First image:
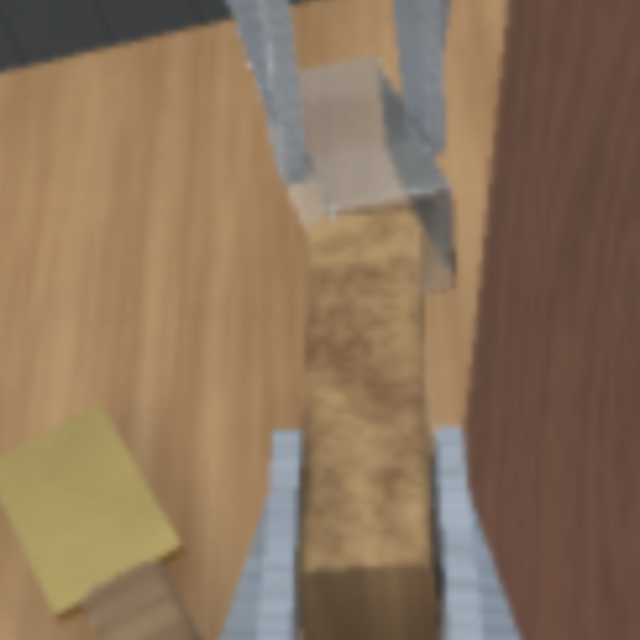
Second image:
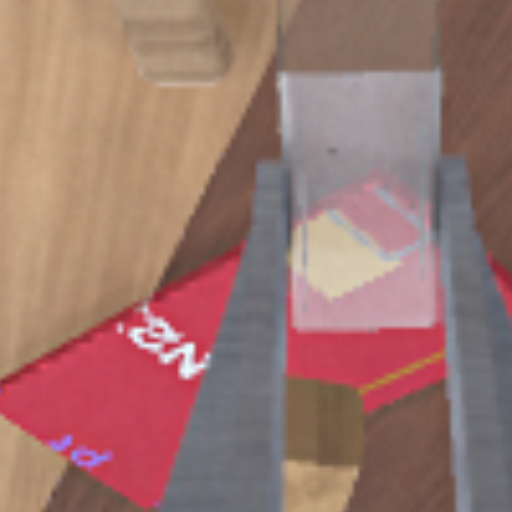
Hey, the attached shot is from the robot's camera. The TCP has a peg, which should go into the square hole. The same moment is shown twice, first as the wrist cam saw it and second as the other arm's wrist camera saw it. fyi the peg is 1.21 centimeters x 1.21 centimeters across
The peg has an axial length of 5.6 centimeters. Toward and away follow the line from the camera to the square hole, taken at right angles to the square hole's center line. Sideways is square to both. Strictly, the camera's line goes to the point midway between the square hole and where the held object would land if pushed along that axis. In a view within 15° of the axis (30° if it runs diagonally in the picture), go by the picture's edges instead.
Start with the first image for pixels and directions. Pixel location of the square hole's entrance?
(395, 249)
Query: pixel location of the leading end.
(366, 261)
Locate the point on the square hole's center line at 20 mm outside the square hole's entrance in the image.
(442, 343)
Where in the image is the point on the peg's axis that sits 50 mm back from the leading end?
(369, 570)
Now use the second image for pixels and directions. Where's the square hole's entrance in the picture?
(363, 280)
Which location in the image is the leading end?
(308, 420)
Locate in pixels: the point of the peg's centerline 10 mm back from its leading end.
(289, 477)
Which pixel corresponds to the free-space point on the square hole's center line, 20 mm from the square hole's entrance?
(366, 404)
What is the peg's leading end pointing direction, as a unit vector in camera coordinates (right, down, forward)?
[0.25, -0.72, -0.64]
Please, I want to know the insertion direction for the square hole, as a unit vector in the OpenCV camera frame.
[0.00, -0.74, -0.67]
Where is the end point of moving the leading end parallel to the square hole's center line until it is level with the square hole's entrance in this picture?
(304, 337)
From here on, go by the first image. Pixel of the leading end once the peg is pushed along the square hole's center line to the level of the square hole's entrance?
(338, 202)
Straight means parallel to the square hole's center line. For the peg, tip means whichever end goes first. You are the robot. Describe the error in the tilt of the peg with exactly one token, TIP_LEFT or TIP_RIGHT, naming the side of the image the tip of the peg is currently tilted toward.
TIP_RIGHT
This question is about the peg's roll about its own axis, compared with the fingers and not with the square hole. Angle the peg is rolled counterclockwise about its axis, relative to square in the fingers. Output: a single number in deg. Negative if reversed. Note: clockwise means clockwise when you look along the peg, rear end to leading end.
4.9
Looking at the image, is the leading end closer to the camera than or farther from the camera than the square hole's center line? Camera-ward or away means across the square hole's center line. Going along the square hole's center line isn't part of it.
Closer
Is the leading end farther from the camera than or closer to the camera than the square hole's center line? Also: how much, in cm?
Closer, 0.97 cm
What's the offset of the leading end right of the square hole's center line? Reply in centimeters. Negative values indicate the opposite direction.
-0.36
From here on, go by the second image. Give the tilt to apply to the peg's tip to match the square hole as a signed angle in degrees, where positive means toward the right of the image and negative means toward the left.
-14.4°
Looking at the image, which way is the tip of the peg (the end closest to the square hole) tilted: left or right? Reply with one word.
right
